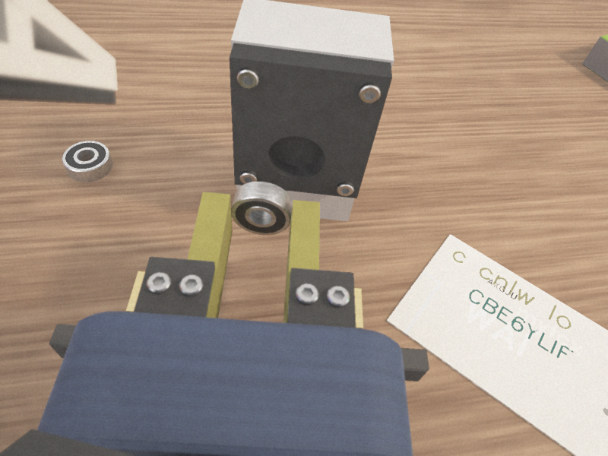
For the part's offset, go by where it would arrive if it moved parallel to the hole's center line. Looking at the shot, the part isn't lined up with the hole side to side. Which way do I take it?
Right
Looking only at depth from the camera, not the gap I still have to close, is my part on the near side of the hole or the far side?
It's on the far side.
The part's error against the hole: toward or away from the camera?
Away
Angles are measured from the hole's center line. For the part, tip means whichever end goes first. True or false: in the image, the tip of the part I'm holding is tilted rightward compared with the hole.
True
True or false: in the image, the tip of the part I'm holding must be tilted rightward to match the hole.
False
